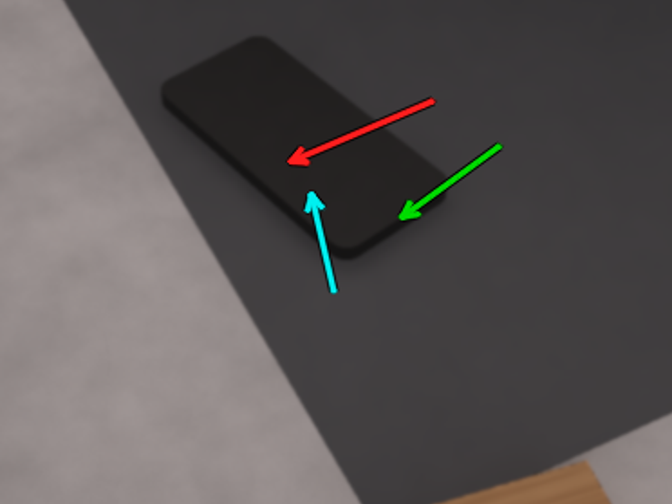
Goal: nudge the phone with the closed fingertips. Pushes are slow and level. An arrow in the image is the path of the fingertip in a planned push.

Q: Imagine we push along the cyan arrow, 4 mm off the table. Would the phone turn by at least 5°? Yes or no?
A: Yes
